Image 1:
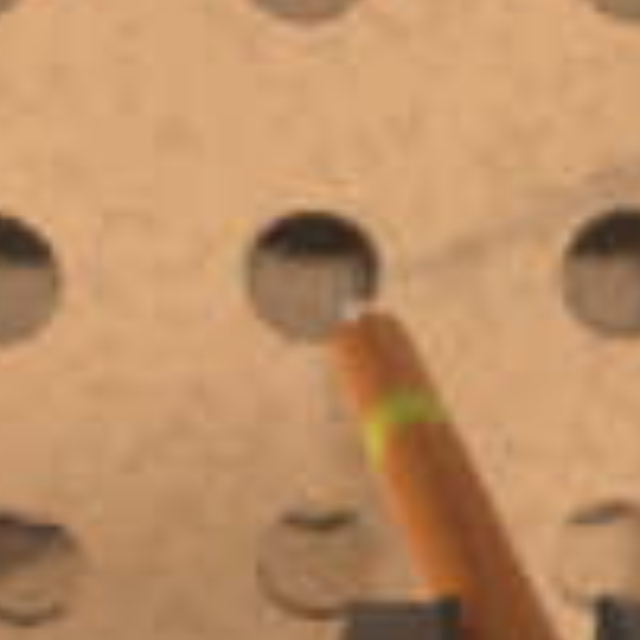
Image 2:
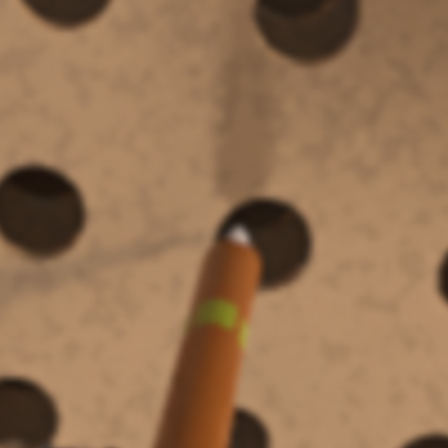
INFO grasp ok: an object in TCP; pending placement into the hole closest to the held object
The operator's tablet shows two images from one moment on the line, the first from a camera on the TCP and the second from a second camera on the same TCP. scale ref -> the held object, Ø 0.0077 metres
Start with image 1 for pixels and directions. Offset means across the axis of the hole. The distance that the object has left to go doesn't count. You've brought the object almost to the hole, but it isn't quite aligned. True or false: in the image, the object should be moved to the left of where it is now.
True
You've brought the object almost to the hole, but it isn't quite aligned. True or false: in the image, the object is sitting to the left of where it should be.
False
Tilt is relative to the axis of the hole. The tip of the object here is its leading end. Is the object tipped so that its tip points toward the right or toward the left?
Its tip points toward the left.
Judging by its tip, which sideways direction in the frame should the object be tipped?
Right
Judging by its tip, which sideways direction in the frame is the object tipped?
Left
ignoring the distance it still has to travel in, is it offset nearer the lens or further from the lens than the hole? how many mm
further from the lens, 2.4 mm
